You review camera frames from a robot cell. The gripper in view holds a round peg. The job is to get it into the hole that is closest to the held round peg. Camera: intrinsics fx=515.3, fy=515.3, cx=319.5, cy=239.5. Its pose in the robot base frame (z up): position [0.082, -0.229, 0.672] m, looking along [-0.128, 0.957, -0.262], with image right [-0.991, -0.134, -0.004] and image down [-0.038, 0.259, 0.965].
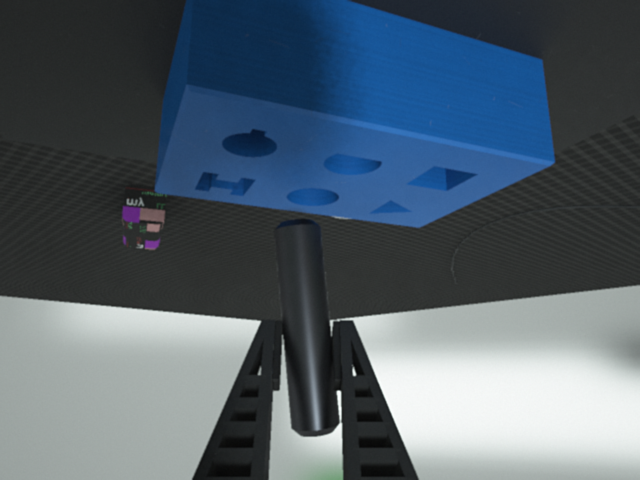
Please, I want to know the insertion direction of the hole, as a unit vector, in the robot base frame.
[0.00, 0.00, -1.00]
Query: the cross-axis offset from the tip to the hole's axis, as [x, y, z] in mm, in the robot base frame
[-4.2, -0.6, 0.0]
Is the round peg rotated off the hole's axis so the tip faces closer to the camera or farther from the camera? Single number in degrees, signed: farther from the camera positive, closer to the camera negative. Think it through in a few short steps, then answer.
If it were straight, the round peg would be seen about 73° from end-on
It's seen about 80° from end-on
Its rear end leans 80 - 73 = 7° farther from the camera, so its tip points closer to the camera
Final answer: -7
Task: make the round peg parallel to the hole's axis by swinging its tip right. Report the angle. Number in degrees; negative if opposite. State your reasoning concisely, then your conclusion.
Tip at x=296, y=222
50 mm back along its center line: x=314, y=415
If it were straight, that would be at x=293, y=419
The difference has a component of 21.6 px right
At about 4.04 px/mm, that's 21.6 / 4.04 = 5.3 mm
Its rear end leans asin(5.3 / 50) = 6° that way, so its tip points left
Final answer: +6
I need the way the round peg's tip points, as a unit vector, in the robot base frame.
[0.12, -0.11, -0.99]
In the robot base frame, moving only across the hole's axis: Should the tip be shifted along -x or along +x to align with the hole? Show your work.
Move right ≈ 4.3 mm, along [-0.99, -0.10, 0.00]
Move farther from the camera ≈ -0.2 mm, along [-0.10, 0.99, 0.00]
x: 4.3 × -0.99 + -0.2 × -0.1 = -4.2 mm
Final answer: -x
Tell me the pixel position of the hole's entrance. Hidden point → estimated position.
x=312, y=197
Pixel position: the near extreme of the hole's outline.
x=313, y=188
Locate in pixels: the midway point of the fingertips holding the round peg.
x=307, y=325
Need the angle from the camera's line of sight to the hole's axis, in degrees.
70
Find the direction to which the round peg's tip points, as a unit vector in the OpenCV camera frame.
[-0.10, -0.98, 0.14]
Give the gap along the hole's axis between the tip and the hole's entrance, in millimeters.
7.0
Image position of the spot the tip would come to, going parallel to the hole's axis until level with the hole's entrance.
x=296, y=197
